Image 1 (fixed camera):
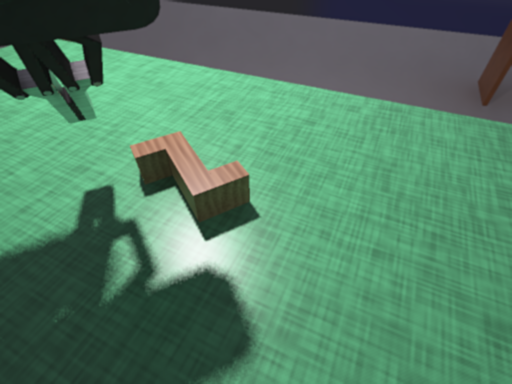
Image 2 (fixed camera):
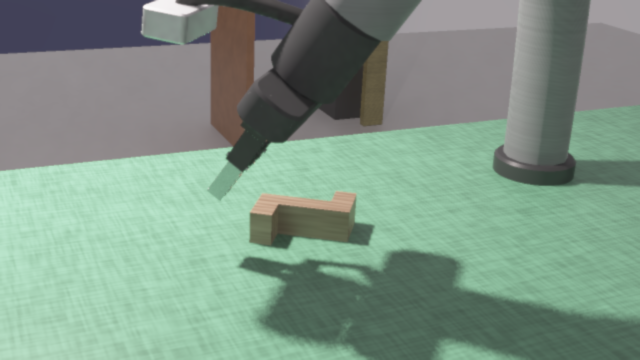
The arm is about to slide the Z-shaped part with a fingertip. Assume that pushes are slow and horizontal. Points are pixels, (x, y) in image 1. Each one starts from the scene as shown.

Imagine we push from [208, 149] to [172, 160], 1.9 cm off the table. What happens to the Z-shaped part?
It slides, and turns counterclockwise by about 20° (seen from above).

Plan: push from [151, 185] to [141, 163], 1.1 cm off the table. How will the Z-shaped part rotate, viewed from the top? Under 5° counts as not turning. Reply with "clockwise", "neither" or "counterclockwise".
clockwise

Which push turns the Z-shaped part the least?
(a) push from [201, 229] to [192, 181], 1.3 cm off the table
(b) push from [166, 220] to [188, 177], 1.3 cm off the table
(a)

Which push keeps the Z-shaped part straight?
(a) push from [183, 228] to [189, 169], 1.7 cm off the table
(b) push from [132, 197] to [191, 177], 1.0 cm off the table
(b)

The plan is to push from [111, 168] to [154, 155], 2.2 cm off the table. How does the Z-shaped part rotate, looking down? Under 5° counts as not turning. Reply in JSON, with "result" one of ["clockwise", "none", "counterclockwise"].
{"result": "clockwise"}

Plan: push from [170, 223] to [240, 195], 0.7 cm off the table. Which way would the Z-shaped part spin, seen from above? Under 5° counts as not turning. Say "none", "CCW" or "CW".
CCW

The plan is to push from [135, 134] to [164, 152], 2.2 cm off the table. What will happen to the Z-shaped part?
It slides along with almost no turn.
